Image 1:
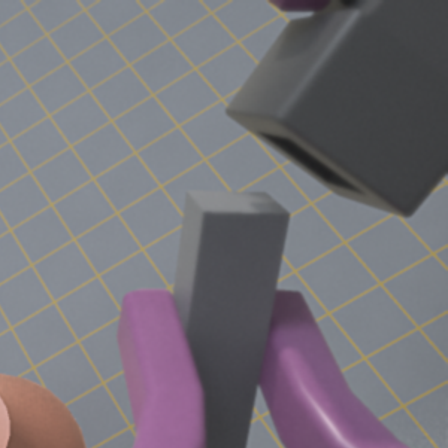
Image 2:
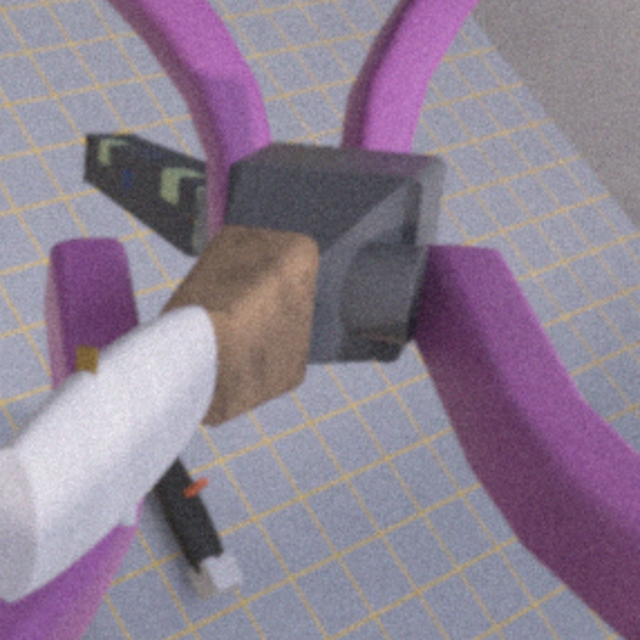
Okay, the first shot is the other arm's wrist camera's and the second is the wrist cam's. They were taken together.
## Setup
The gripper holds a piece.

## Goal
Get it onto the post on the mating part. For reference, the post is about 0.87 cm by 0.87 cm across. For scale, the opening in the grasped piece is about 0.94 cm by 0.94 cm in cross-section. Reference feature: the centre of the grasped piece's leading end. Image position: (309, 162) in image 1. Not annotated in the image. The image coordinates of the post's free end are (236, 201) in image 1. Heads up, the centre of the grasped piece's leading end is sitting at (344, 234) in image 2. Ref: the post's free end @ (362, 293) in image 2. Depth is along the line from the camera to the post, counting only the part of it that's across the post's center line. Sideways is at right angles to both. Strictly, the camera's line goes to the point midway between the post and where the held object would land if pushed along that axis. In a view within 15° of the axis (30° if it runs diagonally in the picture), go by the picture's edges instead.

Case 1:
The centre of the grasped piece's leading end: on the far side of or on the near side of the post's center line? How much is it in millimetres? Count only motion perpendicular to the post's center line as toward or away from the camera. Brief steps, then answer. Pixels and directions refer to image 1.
Image 1: leading end at (309, 162), post at (236, 201)
Image 2: leading end at (344, 234), post at (362, 293)
Let g be the gap along the axis, d the offset away from image 1's camera, and s the offset to the right in image 1
s ≈ 6.3 mm
In image 1 it looks 4.3 mm out along the axis: 0.97 g + 0.24 d - 0.01 s = 4.3
In image 2 it looks -3.9 mm across the axis (down is positive): 0.99 d + 0.14 s = -3.9
Solving: g = 5.7 mm, d = -4.8 mm
Answer: 4.8 mm to the near side
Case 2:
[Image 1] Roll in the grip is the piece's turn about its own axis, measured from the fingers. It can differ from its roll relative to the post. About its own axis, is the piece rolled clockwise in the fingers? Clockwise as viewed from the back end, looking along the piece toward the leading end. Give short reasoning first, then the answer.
Across its leading end, its midline runs from (244, 114) to (372, 207)
Square in the fingers, that would run from (243, 114) to (373, 208)
So it's rolled about 2° counterclockwise
Answer: no
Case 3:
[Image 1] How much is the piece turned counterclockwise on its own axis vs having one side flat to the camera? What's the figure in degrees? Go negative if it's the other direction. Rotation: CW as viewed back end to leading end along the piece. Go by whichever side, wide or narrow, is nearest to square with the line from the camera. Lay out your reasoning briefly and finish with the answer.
Across its leading end, its midline runs from (244, 114) to (372, 207)
Square to the camera, that would run from (239, 116) to (381, 209)
So it's rolled about 21° counterclockwise
Answer: 21
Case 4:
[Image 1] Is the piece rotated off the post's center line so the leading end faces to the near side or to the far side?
near side
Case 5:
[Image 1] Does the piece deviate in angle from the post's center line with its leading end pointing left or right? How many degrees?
28° left
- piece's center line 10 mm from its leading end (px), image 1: (381, 69)
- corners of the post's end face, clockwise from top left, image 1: (186, 190), (265, 192), (290, 213), (203, 211)
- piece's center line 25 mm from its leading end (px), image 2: (260, 307)
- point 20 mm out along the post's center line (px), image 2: (450, 340)
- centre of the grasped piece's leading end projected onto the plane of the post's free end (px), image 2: (323, 225)
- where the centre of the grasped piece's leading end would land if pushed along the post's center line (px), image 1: (298, 219)
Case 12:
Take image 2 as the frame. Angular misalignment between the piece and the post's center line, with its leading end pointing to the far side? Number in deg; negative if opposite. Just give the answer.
28
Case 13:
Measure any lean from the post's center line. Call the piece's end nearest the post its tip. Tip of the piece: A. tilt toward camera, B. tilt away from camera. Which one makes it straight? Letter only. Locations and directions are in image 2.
A
